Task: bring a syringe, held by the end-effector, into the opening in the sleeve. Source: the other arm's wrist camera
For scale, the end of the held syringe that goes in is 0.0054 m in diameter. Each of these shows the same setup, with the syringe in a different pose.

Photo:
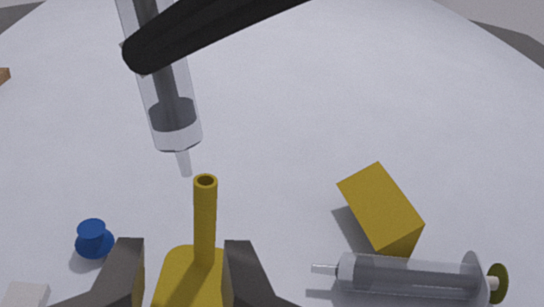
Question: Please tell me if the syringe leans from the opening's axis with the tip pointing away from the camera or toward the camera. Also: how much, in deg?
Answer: Toward, 4°
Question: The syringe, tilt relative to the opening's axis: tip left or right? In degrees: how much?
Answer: Right, 11°
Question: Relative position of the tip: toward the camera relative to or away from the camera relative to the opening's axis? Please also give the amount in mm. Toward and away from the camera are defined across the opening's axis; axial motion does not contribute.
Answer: Away, 3 mm
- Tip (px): [187, 174]
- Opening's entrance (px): [205, 180]

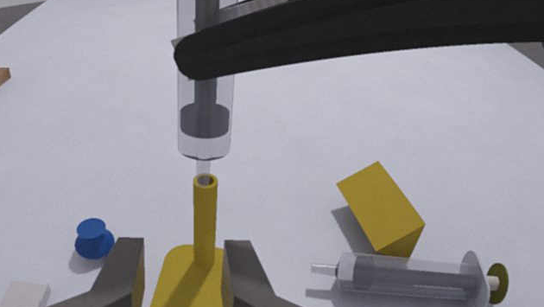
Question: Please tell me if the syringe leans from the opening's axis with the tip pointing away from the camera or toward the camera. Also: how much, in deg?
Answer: Toward, 4°
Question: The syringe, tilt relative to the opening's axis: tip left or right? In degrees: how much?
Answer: Left, 1°
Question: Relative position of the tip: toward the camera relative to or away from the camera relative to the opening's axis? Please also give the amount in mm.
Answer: Toward, 5 mm
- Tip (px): [202, 183]
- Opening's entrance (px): [205, 180]

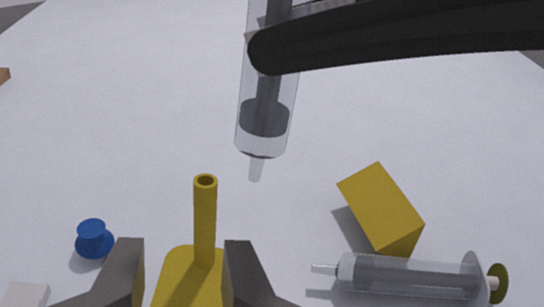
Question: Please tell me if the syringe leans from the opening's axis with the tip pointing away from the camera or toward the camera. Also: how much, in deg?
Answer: 0°
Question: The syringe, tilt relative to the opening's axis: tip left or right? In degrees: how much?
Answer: Left, 3°
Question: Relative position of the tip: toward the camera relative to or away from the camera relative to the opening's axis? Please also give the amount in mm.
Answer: Toward, 4 mm
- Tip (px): [254, 179]
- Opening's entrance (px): [205, 180]

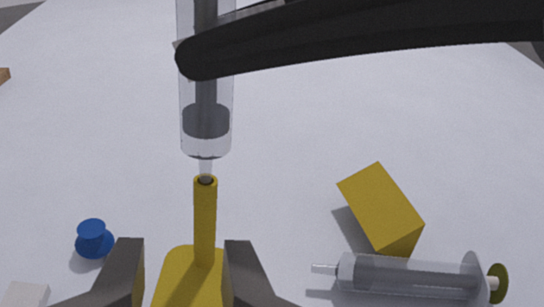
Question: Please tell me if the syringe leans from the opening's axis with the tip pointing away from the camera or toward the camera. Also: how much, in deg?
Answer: 0°
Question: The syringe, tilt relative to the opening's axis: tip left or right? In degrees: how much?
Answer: 0°
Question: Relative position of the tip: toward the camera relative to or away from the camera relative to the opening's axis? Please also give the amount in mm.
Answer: 0 mm
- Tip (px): [205, 179]
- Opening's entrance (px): [205, 180]

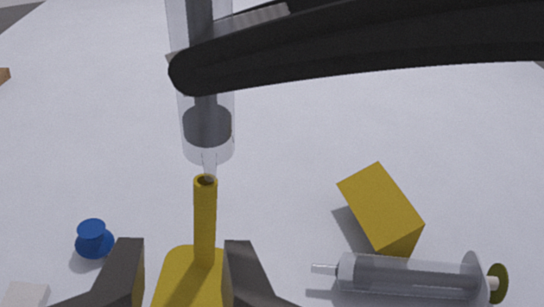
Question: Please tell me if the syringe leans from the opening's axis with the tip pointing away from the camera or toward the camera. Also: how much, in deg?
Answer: Away, 10°
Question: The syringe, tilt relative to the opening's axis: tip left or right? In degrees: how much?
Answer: Right, 3°
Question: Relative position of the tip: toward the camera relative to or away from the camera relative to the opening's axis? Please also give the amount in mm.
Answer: Toward, 1 mm
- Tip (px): [210, 177]
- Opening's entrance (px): [205, 180]

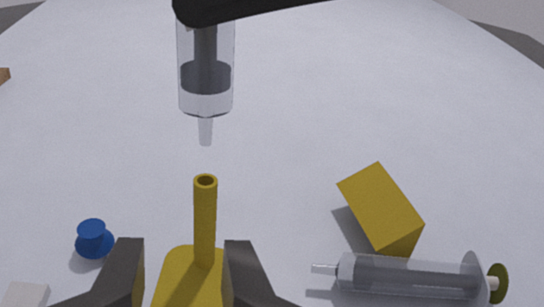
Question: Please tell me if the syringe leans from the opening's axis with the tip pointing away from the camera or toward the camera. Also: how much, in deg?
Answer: 0°
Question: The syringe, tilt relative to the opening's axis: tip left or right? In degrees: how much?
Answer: 0°
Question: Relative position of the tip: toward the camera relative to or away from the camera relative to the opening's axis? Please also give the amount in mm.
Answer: Toward, 1 mm
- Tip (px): [205, 143]
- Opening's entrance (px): [205, 180]

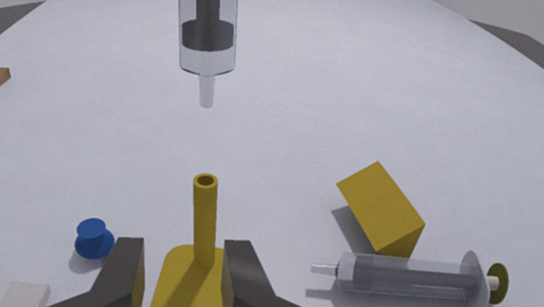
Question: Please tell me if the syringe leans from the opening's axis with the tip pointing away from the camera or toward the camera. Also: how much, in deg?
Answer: Away, 1°
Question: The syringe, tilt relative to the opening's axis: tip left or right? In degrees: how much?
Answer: Left, 1°
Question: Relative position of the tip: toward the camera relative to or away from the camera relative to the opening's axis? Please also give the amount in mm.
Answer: Away, 3 mm
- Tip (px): [206, 105]
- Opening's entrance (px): [205, 180]
